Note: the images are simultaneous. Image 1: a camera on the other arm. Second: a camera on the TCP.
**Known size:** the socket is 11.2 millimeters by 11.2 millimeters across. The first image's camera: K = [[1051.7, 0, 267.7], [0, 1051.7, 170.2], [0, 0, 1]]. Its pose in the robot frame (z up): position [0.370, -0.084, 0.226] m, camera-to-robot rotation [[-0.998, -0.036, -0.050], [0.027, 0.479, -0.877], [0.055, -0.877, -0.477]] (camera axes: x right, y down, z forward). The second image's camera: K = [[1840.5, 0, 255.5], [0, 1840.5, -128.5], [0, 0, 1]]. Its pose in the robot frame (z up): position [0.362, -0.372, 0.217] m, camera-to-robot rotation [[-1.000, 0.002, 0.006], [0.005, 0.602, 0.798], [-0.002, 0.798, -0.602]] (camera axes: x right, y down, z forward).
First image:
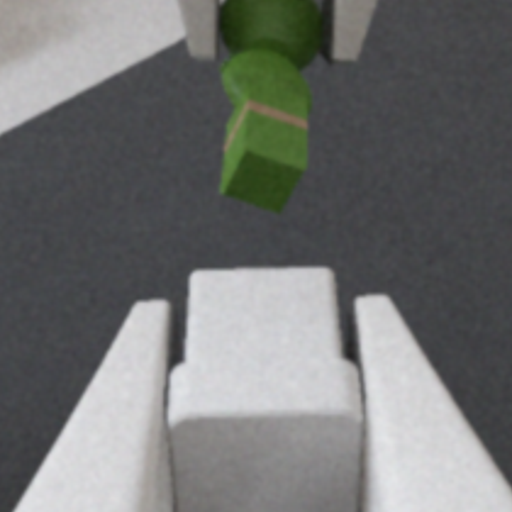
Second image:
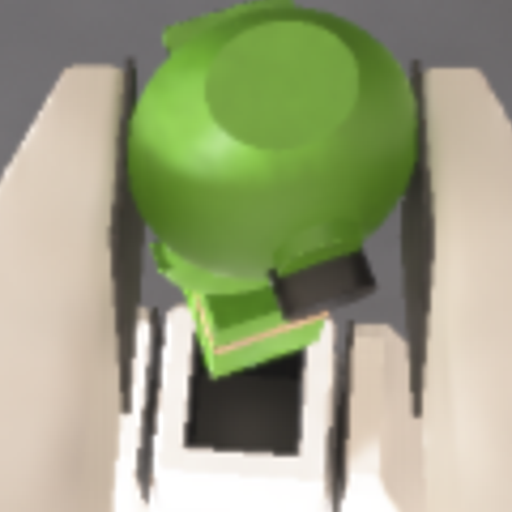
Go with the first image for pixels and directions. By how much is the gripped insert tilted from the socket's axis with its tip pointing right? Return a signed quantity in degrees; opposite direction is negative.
-3
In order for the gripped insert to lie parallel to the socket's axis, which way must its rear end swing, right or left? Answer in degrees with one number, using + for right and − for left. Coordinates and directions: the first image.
-3
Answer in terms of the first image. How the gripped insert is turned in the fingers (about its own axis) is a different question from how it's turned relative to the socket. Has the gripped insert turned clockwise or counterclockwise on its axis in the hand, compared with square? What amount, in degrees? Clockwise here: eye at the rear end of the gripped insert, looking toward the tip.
Counterclockwise, 20°
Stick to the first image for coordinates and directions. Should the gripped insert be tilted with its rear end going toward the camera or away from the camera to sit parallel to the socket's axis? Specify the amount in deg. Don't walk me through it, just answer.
Away, 3°
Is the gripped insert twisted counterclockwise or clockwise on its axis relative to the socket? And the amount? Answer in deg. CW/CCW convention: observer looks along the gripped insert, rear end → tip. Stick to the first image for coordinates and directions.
Counterclockwise, 23°
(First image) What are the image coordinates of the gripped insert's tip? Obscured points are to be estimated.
[262, 182]
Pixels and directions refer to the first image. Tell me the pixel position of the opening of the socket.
[263, 319]
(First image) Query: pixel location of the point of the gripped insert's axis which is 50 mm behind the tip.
[272, 11]
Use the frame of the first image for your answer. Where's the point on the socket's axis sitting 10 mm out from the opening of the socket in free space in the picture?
[262, 266]
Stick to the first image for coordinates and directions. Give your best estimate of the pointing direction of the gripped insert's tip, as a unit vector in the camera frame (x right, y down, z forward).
[-0.03, 0.63, -0.78]
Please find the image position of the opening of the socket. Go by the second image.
[245, 393]
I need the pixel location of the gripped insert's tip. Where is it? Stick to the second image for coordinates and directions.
[247, 307]
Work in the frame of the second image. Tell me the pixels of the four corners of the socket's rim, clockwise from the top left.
[195, 334], [304, 342], [297, 453], [186, 445]
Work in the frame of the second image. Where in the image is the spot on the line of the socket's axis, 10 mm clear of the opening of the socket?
[244, 367]
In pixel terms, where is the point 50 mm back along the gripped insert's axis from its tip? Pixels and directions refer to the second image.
[276, 121]
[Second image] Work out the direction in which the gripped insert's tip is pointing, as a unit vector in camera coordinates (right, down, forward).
[-0.04, 0.45, 0.89]
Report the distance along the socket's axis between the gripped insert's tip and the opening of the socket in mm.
29.1 mm
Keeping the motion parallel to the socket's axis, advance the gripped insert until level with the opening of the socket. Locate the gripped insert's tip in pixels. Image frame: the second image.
[250, 389]
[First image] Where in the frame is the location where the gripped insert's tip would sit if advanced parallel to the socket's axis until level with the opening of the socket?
[266, 321]
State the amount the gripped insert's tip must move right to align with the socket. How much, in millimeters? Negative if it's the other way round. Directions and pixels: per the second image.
-0.4
